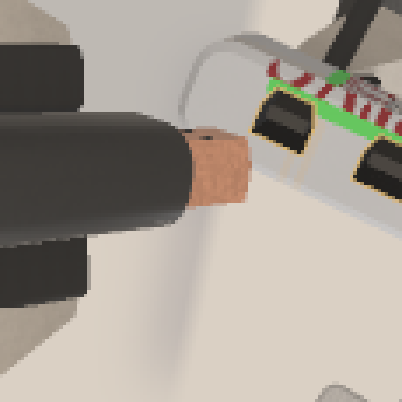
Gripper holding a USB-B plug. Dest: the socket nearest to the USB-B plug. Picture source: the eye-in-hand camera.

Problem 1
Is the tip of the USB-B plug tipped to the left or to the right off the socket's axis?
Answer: Right
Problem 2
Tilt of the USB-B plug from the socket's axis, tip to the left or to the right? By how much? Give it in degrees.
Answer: Right, 29.3°
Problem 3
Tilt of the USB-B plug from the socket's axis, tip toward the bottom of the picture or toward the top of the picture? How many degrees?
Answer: Down, 6.9°
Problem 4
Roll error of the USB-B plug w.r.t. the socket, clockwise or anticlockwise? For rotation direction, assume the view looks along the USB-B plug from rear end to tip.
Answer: Anticlockwise
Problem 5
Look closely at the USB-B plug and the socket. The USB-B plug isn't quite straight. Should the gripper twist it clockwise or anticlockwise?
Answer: clockwise
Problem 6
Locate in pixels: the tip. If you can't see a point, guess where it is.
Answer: (228, 162)
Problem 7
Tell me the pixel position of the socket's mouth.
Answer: (285, 120)
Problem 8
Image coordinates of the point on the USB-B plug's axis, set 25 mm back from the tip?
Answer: (48, 174)
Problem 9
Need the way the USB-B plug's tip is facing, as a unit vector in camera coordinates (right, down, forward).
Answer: [0.64, -0.02, 0.77]
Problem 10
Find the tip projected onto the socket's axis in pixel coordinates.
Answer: (228, 164)
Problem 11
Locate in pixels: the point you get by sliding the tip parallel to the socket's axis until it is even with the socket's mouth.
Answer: (285, 118)
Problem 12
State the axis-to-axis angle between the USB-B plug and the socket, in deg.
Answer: 30.2°
